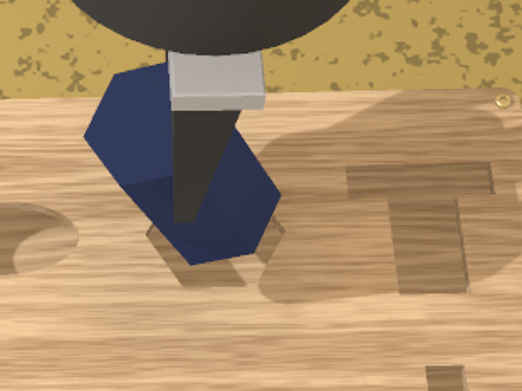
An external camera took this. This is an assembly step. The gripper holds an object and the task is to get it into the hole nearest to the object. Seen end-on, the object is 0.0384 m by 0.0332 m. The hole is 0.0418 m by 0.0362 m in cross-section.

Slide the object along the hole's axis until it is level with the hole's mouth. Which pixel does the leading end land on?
(215, 224)

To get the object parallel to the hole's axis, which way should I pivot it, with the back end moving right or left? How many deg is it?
20° right

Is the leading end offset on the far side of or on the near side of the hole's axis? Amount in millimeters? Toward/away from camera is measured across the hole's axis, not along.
3 mm to the far side

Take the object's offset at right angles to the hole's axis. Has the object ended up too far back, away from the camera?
Yes

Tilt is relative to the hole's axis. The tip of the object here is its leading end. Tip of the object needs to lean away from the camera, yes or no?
No

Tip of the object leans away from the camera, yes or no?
Yes

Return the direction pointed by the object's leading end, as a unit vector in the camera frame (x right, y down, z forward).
[0.36, 0.33, 0.87]

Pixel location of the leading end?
(218, 207)

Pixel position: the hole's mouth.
(215, 232)

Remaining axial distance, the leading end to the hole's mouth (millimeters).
10 mm

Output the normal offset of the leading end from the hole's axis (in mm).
3
